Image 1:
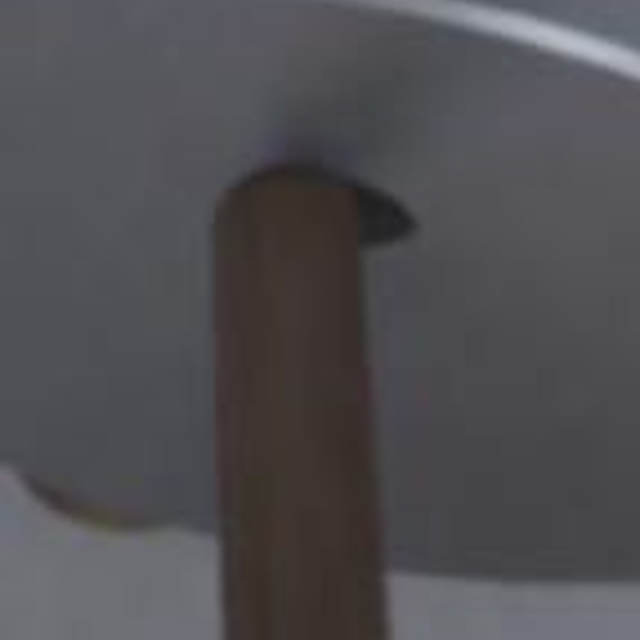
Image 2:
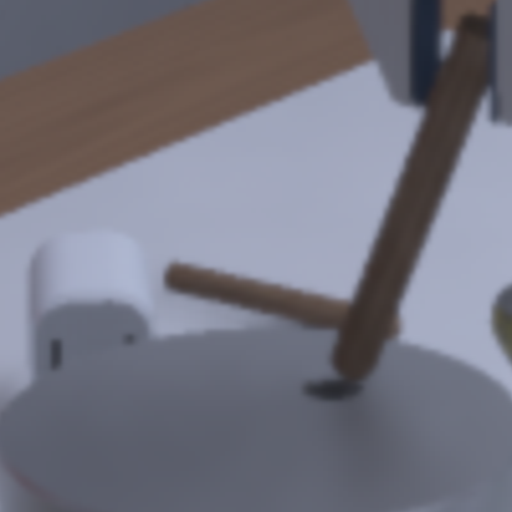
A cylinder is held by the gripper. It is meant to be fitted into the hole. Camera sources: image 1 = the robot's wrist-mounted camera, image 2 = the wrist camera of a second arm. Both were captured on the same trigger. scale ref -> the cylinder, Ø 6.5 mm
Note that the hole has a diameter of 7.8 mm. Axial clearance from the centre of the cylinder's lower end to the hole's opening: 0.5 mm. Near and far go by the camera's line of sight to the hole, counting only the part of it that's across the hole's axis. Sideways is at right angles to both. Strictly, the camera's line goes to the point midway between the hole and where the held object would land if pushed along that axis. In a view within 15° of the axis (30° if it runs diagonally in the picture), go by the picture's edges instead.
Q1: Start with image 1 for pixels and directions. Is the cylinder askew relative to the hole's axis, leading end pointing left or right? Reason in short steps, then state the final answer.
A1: Leading end at (284, 179)
20 mm back along its center line: (298, 468)
If it were straight, that would be at (112, 499)
The difference has a component of 156.1 px right
At about 23.81 px/mm, that's 156.1 / 23.81 = 6.6 mm
Its back end leans asin(6.6 / 20) = 19° that way, so its leading end points left
Answer: Left

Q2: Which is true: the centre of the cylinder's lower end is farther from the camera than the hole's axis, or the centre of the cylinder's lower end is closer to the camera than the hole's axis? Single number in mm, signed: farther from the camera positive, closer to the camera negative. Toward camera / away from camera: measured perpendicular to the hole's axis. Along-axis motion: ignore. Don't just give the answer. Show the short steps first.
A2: Image 1: leading end at (284, 179), hole at (332, 215)
Image 2: leading end at (347, 375), hole at (331, 388)
Let g be the gap along the axis, d the offset away from image 1's camera, and s the offset to the right in image 1
s ≈ -2.9 mm
In image 1 it looks -1.2 mm out along the axis: 0.86 g + 0.51 d + 0.01 s = -1.2
In image 2 it looks 2.2 mm across the axis (right is positive): -0.96 d + 0.27 s = 2.2
Solving: g = 0.5 mm, d = -3.1 mm
Answer: -3.1
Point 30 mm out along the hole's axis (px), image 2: (330, 179)
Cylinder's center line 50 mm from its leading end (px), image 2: (464, 76)
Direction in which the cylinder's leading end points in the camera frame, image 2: [-0.28, 0.81, 0.52]
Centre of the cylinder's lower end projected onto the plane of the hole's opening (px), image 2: (347, 378)
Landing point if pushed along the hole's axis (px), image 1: (287, 172)

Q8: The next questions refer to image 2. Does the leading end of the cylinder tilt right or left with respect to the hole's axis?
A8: Left

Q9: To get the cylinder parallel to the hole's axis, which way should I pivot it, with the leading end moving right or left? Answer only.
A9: Right
